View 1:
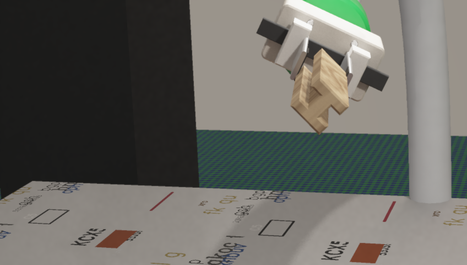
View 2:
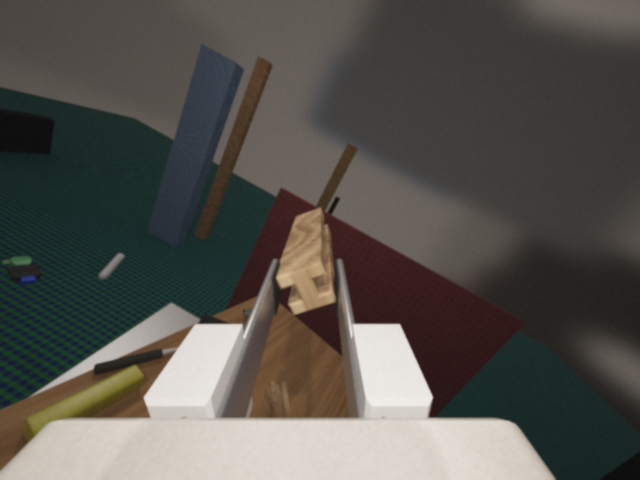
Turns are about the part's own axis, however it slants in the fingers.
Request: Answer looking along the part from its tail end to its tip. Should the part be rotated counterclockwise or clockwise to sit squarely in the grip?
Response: clockwise
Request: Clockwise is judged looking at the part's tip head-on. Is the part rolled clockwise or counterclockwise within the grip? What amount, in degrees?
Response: 21 degrees clockwise
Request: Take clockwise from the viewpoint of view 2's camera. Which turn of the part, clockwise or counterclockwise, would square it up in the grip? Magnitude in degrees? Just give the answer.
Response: 21 degrees clockwise
